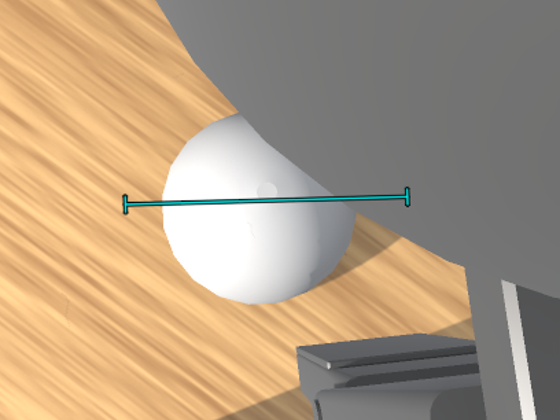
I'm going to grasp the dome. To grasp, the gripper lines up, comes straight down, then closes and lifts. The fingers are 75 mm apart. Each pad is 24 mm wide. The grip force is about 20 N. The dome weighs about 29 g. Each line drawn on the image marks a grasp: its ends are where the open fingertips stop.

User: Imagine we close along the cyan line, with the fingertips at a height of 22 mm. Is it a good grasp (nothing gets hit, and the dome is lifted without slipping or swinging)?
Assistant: No.
